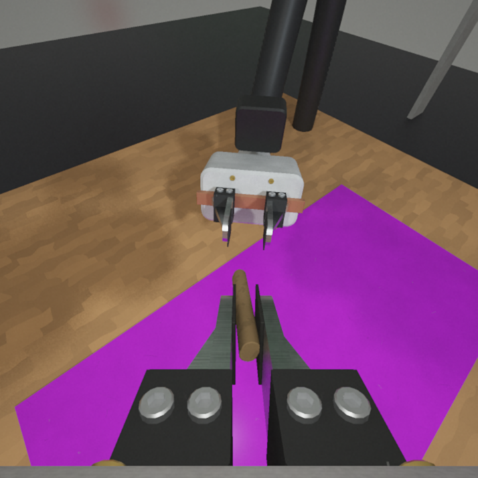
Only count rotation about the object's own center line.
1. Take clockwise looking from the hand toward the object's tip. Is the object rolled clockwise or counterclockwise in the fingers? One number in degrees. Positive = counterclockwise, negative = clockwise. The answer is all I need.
-22
